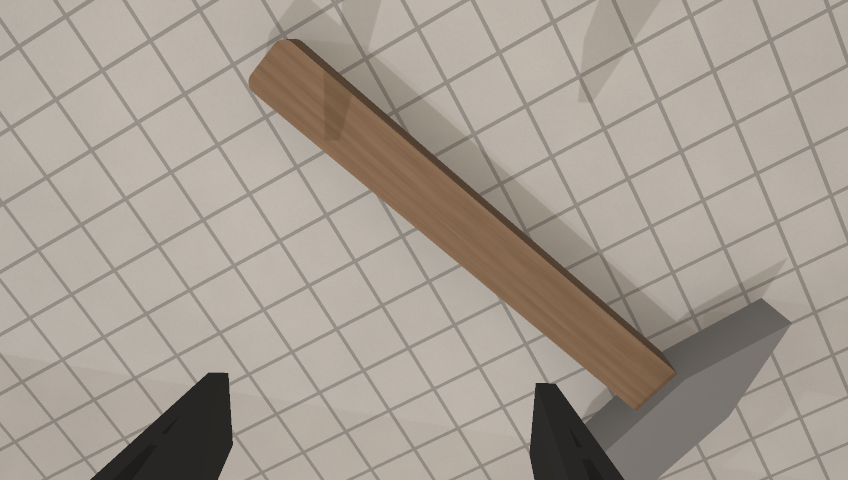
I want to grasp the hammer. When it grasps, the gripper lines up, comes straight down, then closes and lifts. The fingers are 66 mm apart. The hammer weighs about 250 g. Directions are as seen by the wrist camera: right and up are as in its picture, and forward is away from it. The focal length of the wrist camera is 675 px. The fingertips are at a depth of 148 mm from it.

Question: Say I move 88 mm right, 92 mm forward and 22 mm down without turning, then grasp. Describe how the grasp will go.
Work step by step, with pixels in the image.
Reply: Open fingertips: (552, 406) and (738, 412)
Their height above the table: 8 mm
Way in: clear.
The fingers overlap it by 13 mm from their tips.
Width at the pads: 41 mm
Once gripped, the pads press on it about 25° from head-on.
Weight: about 250 g
Center of mass: (645, 388), 10 mm horizontally from the middle of where it's gripped
The pads can hold that.
Answer: It's held firmly, and lifts cleanly.

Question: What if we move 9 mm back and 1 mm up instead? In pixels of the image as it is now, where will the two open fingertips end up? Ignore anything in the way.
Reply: (218, 415) and (539, 425)

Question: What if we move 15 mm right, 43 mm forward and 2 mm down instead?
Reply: (328, 380) and (562, 387)
